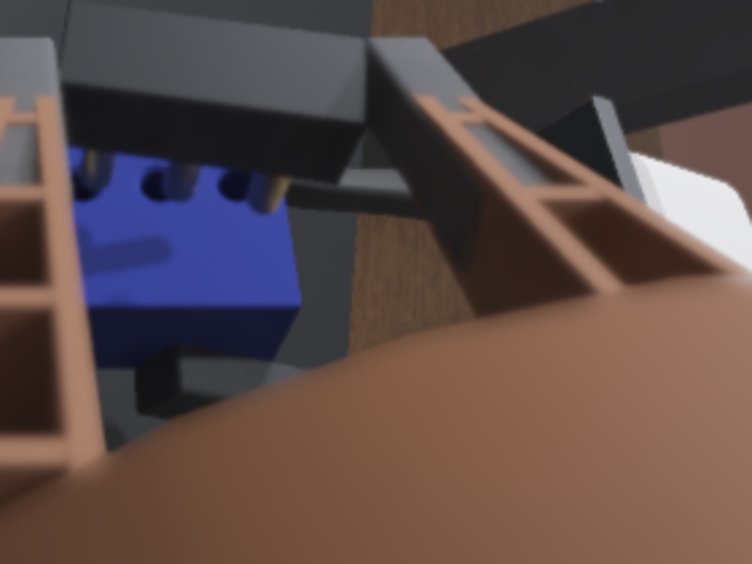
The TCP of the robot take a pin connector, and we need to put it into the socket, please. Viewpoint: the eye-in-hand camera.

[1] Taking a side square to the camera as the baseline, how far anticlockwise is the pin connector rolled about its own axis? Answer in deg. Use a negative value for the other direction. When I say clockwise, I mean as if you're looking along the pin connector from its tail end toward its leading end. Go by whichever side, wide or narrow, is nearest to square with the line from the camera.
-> +8
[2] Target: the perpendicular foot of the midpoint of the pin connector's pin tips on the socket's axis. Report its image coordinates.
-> (166, 147)
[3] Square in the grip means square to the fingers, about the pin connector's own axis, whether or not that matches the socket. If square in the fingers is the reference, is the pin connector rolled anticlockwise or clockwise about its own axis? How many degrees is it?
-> 9° clockwise
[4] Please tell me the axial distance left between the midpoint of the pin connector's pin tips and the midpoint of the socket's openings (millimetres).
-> 10.7
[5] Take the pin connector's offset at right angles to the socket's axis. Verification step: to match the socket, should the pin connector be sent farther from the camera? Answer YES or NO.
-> YES
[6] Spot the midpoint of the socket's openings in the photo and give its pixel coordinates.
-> (158, 184)
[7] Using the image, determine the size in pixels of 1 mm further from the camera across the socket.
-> 5.5
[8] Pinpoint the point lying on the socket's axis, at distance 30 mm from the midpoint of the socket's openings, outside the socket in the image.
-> (184, 71)
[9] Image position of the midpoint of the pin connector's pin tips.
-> (178, 188)
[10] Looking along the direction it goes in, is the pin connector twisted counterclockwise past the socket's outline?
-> No.
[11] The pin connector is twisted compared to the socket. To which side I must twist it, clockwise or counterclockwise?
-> Counterclockwise
